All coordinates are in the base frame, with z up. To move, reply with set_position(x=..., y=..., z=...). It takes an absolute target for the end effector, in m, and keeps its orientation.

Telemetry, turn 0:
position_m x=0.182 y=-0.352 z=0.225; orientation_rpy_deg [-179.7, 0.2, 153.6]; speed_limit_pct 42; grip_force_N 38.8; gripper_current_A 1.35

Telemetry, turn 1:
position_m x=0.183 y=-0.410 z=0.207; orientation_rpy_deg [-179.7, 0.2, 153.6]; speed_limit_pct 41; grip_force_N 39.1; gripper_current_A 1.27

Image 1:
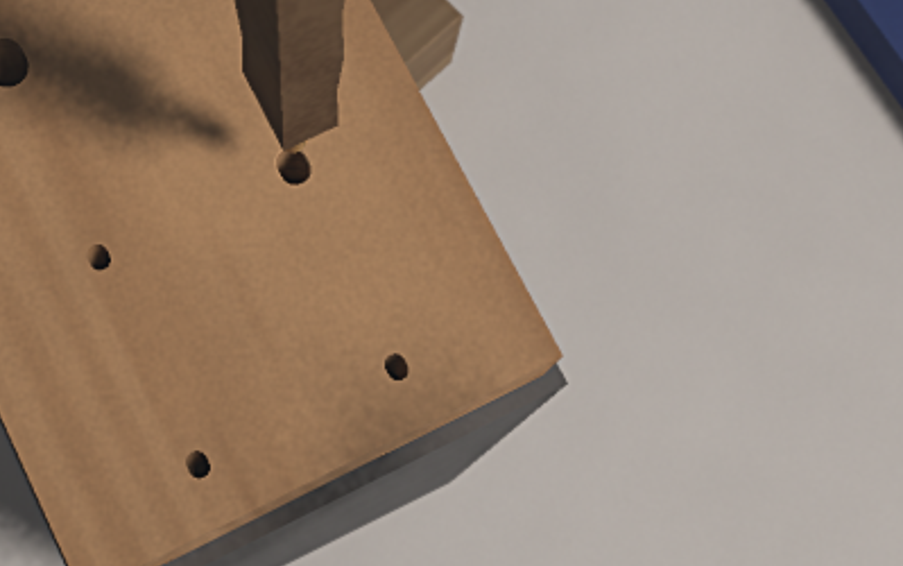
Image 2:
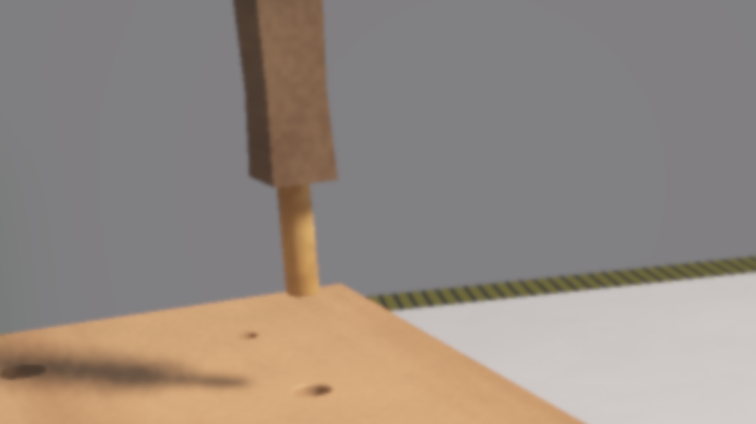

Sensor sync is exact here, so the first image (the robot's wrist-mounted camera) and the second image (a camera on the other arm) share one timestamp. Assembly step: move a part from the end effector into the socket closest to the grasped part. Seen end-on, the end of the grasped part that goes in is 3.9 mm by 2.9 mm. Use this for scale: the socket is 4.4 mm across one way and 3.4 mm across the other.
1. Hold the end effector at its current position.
set_position(x=0.183, y=-0.410, z=0.207)

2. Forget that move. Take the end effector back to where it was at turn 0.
set_position(x=0.182, y=-0.352, z=0.225)
